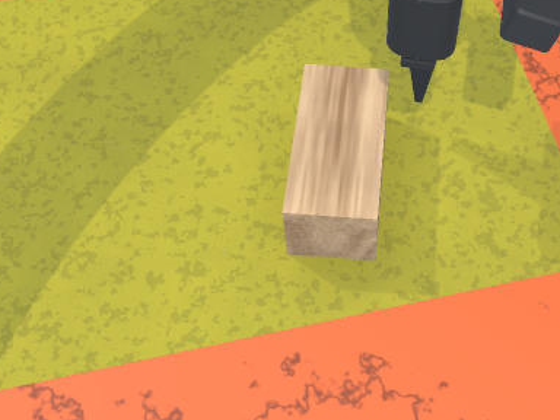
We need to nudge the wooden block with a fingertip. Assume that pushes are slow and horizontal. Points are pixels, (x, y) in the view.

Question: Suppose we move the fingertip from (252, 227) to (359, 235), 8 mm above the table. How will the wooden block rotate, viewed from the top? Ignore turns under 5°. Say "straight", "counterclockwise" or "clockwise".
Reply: counterclockwise

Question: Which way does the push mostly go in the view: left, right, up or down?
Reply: right
